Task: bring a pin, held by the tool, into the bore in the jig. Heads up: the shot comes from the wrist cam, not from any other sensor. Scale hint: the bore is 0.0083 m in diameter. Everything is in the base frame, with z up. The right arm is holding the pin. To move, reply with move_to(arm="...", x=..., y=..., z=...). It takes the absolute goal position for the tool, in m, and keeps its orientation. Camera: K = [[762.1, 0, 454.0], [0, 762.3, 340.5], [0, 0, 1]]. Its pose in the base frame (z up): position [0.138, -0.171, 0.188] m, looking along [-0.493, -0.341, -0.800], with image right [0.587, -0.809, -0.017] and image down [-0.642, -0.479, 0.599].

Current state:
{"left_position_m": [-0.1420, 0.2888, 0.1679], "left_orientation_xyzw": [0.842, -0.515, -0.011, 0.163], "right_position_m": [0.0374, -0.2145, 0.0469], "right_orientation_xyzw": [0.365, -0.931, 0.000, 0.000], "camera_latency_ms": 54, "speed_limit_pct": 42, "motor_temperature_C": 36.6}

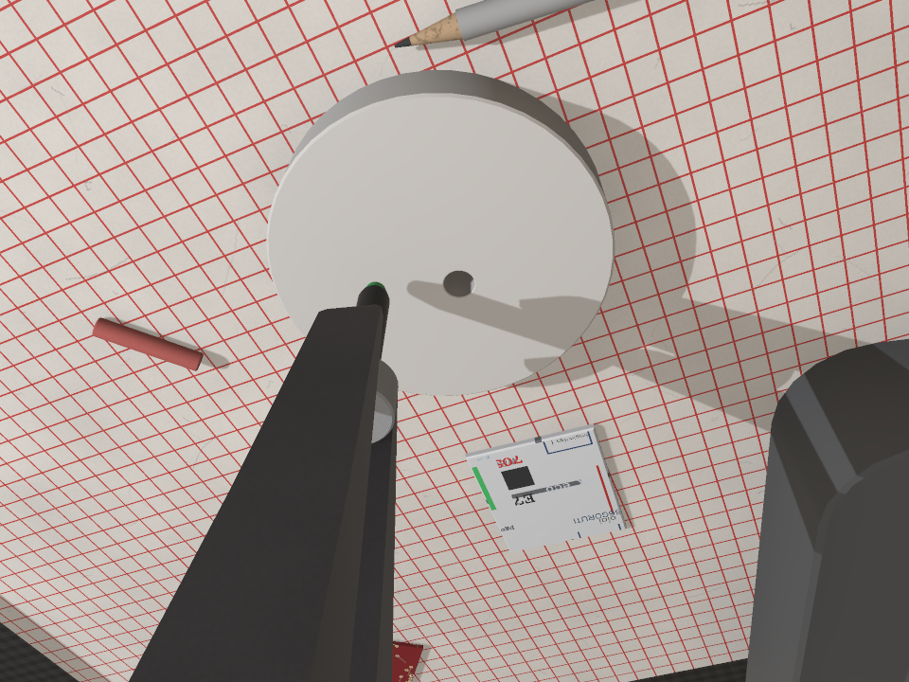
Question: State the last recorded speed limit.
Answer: 42%

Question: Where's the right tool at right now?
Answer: [0.0374, -0.2145, 0.0469]
